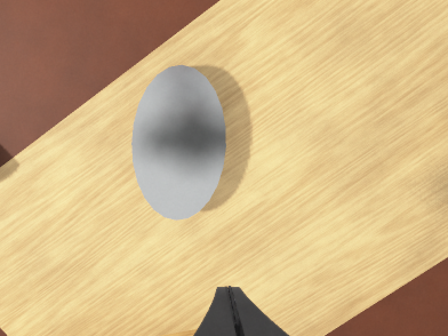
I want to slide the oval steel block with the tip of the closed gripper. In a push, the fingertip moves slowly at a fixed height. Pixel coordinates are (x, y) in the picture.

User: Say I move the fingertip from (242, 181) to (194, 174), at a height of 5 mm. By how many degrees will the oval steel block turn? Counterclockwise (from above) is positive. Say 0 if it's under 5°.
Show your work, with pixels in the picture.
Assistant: In the picture, it goes mostly left.
The center of mass is at (179, 143).
The push's line passes below the center of mass.
Pushing left, below the center of mass, turns it clockwise.
Answer: -18
